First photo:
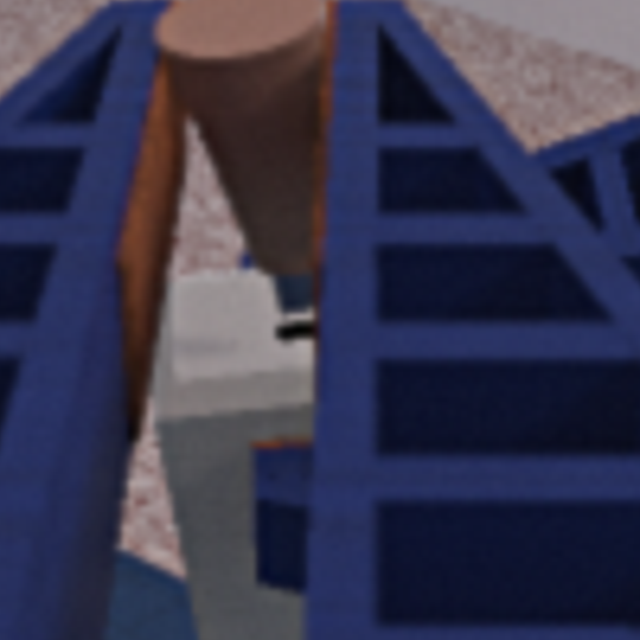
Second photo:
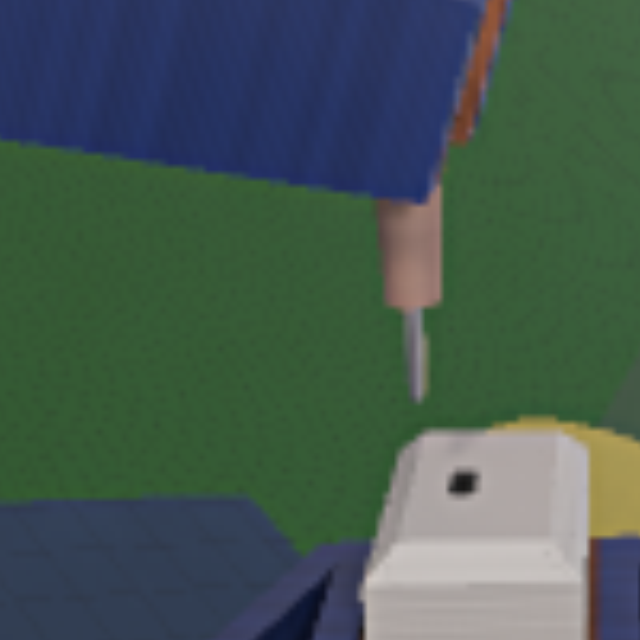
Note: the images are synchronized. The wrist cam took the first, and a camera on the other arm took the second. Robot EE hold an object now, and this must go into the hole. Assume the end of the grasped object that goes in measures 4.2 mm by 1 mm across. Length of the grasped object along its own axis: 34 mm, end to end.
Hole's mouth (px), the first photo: (305, 329)
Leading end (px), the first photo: (303, 307)
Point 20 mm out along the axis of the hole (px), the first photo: (285, 174)
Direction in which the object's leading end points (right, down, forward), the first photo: [0.13, 0.74, 0.66]
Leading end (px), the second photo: (417, 392)
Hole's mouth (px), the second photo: (463, 482)
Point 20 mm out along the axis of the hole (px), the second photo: (450, 206)
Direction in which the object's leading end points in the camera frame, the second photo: [0.03, 0.96, 0.27]
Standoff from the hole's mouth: 6.8 mm
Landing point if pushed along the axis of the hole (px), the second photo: (422, 484)
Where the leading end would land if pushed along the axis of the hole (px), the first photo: (309, 358)

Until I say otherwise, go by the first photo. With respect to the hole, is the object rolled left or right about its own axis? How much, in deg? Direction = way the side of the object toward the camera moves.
Unclear from this view: probably between 24° left and 6° right. A closer look or another angle would help.

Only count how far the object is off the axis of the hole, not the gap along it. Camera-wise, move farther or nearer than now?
Farther

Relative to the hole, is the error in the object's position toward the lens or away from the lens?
Toward the lens

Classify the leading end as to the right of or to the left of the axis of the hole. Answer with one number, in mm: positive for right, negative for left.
0.1

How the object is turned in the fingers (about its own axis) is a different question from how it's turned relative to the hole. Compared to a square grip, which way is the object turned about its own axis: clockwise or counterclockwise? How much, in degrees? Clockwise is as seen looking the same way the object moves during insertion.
Unclear from this view: somewhere between 2° clockwise and 28° counterclockwise. A closer look or another angle would help.
